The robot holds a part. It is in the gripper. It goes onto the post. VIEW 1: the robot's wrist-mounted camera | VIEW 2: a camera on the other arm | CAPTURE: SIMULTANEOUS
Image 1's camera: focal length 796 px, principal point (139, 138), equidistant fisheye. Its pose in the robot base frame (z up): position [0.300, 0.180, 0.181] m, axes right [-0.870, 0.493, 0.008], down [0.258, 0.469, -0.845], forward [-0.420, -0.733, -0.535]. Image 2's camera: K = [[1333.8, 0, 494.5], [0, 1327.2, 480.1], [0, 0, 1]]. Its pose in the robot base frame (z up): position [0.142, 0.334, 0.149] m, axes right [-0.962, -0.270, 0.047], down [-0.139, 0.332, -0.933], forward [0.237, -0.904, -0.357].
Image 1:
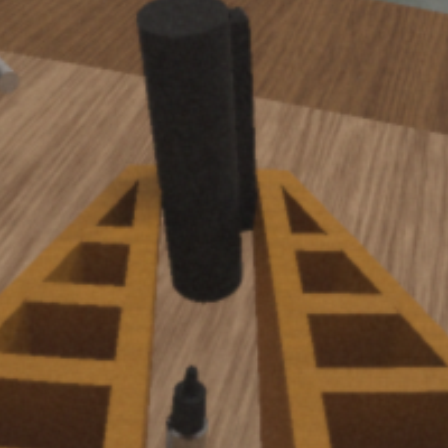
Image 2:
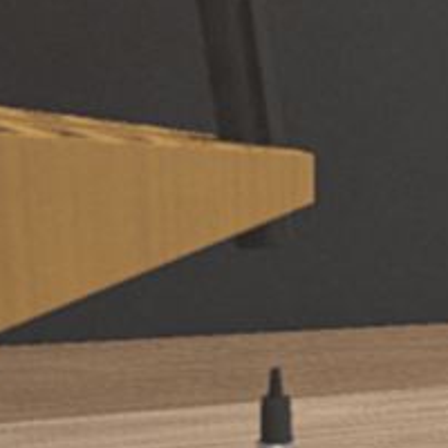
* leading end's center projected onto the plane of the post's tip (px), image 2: (265, 371)
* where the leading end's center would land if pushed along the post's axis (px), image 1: (197, 382)
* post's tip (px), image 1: (191, 369)
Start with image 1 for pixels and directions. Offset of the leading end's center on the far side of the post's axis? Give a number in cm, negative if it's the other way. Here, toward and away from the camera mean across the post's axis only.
-0.3
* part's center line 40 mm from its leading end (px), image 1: (185, 46)
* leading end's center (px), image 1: (207, 277)
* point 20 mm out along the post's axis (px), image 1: (198, 286)
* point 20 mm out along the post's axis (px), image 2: (274, 266)
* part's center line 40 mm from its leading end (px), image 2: (228, 17)
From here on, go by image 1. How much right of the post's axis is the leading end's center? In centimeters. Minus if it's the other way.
0.1
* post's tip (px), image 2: (275, 368)
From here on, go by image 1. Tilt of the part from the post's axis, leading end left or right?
right
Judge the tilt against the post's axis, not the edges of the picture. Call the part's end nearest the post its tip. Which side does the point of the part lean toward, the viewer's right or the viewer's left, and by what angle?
The viewer's right, 7°
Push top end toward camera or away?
away
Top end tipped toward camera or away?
toward
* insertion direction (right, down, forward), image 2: [-0.05, 0.93, 0.36]
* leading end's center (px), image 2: (263, 244)
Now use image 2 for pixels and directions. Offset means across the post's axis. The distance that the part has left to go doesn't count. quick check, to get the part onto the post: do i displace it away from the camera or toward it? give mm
away from the camera, 2 mm
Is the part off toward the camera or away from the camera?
toward the camera
